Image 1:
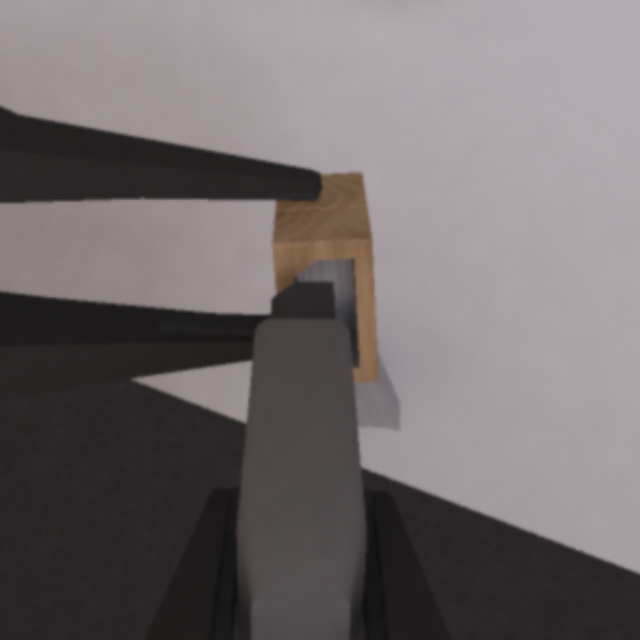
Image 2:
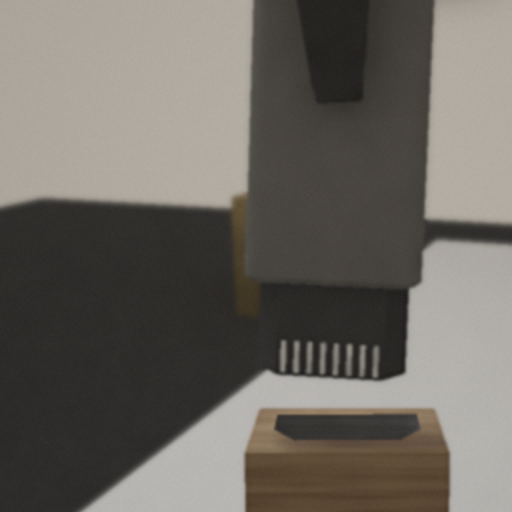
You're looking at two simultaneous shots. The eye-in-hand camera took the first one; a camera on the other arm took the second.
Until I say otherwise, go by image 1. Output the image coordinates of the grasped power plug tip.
[301, 336]
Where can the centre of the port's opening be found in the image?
[326, 315]
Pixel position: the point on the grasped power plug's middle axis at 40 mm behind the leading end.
[300, 583]
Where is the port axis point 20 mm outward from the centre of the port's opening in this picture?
[329, 399]
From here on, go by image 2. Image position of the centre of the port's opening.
[347, 426]
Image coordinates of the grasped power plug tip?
[332, 368]
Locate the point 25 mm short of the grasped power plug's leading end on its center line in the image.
[340, 151]
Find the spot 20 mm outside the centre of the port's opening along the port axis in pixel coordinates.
[347, 262]
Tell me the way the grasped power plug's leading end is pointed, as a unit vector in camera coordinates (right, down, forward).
[-0.04, 1.00, 0.07]
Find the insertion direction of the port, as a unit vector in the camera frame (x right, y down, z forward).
[0.00, 1.00, 0.07]
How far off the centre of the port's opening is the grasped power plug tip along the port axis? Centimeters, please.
0.81 cm
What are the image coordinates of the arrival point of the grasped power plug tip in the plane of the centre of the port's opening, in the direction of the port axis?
[332, 437]
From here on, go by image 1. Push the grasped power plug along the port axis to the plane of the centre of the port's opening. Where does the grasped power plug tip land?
[302, 305]
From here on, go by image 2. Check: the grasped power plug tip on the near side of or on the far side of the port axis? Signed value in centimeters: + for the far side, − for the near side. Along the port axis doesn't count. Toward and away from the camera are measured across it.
-0.34
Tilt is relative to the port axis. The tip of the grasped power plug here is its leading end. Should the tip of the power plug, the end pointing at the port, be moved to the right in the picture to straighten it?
Yes
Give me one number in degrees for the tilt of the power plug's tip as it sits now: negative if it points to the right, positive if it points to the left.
+2°
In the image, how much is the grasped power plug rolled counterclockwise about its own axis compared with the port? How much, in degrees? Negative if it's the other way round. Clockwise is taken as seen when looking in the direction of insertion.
-4
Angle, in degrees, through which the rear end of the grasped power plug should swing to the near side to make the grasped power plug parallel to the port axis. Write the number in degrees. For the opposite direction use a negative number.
0
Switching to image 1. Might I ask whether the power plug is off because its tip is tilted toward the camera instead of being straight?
Yes
